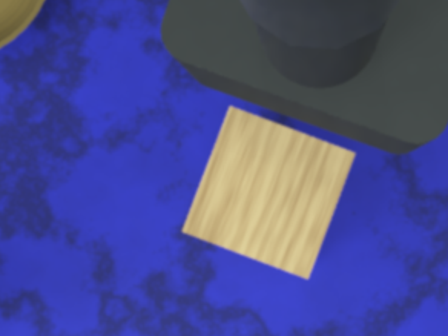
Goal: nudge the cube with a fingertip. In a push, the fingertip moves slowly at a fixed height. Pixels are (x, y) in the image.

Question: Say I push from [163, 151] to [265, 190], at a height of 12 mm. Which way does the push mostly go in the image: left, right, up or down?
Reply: right

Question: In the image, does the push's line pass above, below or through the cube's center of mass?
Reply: Through it

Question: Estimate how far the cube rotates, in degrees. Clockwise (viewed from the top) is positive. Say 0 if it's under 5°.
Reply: 0
